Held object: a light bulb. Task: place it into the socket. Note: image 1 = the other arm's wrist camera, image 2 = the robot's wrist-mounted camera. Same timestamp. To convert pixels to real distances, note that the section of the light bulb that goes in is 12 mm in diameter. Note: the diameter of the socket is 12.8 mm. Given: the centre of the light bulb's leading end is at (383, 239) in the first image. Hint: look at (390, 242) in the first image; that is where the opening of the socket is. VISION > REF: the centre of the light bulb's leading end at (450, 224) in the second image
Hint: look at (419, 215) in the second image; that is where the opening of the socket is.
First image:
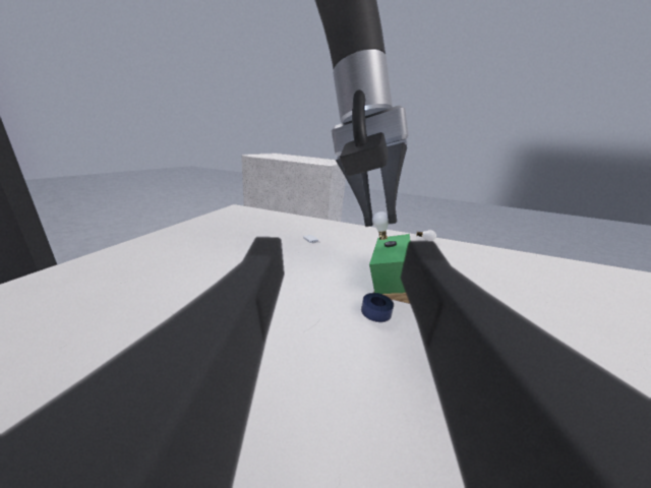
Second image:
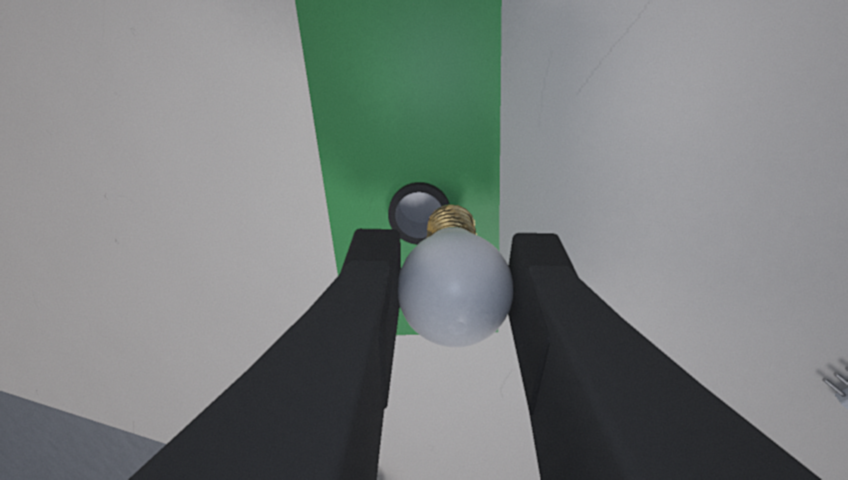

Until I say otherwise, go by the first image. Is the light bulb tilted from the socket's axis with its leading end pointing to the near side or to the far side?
Near side
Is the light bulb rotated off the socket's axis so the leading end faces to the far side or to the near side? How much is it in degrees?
9 deg to the near side
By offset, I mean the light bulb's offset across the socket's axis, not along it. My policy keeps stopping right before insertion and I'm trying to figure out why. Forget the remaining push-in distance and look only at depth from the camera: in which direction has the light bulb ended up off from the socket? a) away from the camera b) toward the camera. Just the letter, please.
a
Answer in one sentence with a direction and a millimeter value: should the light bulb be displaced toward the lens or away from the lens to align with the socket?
It should be displaced 1 mm toward the lens.
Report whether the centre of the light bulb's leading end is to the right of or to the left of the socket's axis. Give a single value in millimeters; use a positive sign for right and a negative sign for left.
-8
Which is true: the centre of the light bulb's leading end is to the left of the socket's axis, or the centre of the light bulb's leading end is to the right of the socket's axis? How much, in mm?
8 mm left
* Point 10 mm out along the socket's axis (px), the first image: (389, 235)
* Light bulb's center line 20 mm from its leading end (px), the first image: (381, 224)
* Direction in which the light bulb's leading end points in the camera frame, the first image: [0.18, 0.97, 0.15]
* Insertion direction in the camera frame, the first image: [0.22, 0.93, 0.29]
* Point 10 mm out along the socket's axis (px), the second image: (417, 229)
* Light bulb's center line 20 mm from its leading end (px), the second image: (453, 271)
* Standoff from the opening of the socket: 6 mm
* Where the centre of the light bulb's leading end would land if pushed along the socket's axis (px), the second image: (450, 216)
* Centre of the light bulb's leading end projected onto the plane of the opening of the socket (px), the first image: (384, 243)
